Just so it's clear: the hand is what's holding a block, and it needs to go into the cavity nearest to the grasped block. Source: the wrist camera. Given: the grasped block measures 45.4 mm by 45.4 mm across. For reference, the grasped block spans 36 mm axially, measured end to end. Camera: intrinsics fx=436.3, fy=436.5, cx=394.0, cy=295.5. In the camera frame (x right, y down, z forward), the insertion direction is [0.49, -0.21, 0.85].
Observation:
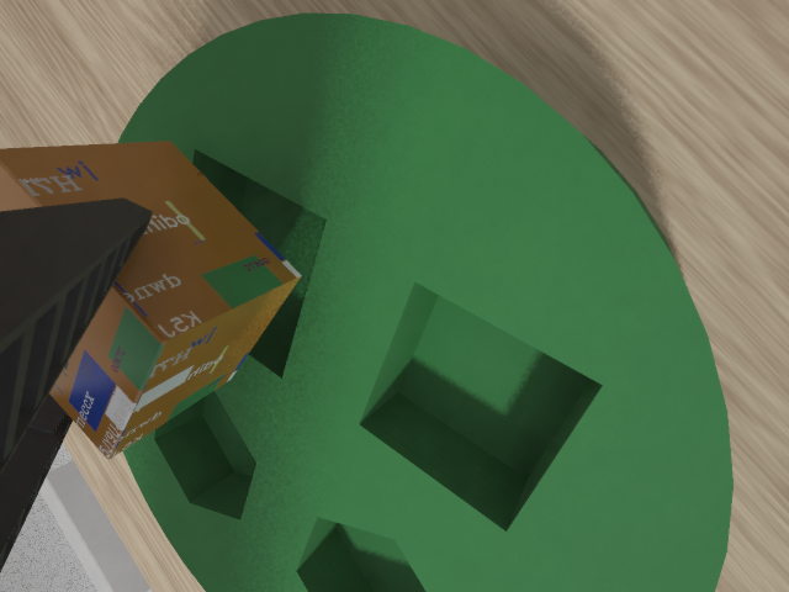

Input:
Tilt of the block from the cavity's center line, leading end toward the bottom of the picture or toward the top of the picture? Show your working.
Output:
Leading end at [204, 270]
20 mm back along its center line: [132, 296]
If it were straight, that would be at [127, 285]
The difference has a component of 12.2 px toward the bottom of the picture
At about 4.55 px/mm, that's 12.2 / 4.55 = 2.7 mm
Its tail end leans asin(2.7 / 20) = 8° that way, so its leading end points toward the top of the picture
So: up

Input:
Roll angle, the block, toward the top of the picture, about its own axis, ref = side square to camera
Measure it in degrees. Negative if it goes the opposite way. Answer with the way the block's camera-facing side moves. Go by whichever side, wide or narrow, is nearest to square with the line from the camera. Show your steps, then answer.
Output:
Across its leading end, its midline runs from [147, 210] to [263, 332]
Square to the camera, that would run from [166, 186] to [239, 348]
So it's rolled about 30° toward the top of the picture
So: 30

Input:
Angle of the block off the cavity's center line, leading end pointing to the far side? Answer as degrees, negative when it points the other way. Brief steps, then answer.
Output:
Leading end at [204, 270]
20 mm back along its center line: [132, 296]
If it were straight, that would be at [127, 285]
The difference has a component of 1.1 px to the near side
At about 2.49 px/mm, that's 1.1 / 2.49 = 0.4 mm
Its tail end leans asin(0.4 / 20) = 1° that way, so its leading end points to the far side
So: 1

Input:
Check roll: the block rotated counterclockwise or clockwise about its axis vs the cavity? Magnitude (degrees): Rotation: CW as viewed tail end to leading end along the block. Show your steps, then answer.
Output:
Across its leading end, its midline runs from [147, 210] to [263, 332]
Matched to the cavity, that would run from [143, 235] to [272, 309]
So it's rolled about 21° clockwise
So: clockwise, 21 degrees

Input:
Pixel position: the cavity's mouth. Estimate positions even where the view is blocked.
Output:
[238, 264]

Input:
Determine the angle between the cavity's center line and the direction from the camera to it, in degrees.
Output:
50 degrees

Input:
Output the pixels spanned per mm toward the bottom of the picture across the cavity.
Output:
3.6

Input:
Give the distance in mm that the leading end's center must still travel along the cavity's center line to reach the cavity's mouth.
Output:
11.3 mm

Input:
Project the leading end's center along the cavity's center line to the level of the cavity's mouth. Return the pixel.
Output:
[238, 264]
